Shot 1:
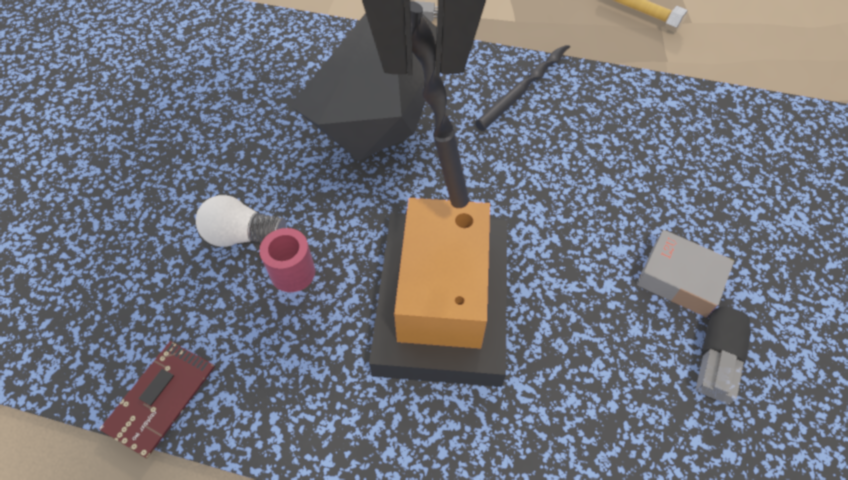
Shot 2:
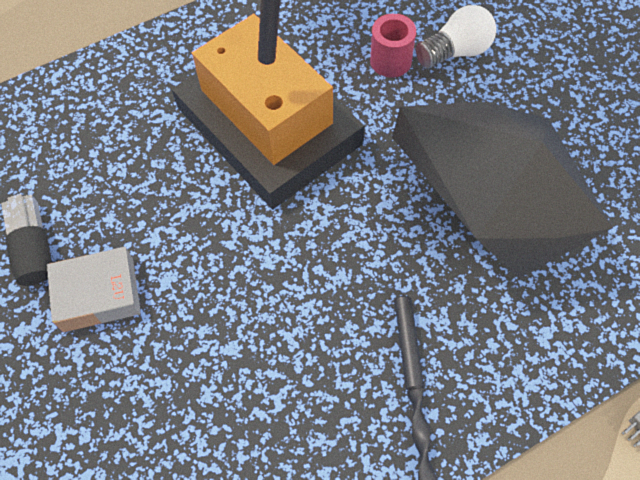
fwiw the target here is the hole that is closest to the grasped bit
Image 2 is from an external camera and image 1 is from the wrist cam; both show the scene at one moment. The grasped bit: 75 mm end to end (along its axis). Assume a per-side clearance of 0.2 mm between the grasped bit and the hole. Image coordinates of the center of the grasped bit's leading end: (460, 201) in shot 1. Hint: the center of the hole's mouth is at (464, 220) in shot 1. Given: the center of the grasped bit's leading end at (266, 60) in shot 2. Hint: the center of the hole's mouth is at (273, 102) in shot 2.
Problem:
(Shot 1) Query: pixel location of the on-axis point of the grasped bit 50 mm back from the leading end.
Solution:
(433, 89)
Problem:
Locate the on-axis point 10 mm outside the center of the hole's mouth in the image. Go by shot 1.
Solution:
(465, 204)
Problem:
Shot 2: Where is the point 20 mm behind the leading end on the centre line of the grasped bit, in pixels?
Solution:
(269, 12)
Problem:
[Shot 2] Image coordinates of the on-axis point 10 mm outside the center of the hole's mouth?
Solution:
(271, 84)
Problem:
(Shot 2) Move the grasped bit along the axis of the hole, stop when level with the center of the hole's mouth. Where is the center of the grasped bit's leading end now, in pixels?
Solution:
(270, 91)
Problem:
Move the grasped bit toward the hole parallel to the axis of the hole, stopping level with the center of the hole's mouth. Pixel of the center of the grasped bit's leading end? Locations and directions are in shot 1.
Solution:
(457, 231)
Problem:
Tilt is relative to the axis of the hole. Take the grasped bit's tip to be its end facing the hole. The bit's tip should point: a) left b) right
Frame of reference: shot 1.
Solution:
a
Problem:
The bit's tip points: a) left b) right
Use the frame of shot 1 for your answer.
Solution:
b
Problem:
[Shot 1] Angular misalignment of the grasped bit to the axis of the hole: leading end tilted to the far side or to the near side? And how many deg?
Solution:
far side, 1.3°
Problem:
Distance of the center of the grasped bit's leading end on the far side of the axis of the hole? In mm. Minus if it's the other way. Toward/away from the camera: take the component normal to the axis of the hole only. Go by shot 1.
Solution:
-4.7
